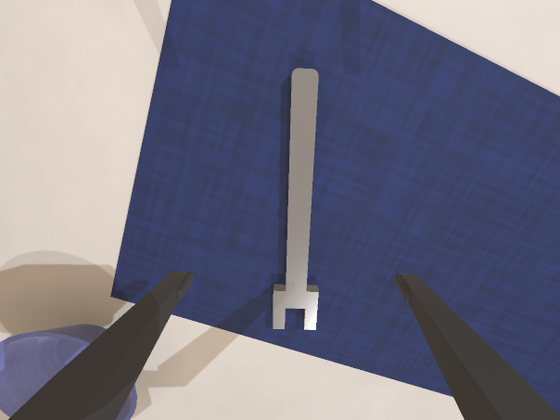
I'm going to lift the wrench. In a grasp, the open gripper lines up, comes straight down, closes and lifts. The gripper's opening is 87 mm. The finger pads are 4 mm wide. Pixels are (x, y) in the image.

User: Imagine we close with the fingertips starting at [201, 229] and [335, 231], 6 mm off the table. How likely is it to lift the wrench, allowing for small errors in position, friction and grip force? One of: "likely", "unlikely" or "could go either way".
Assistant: could go either way
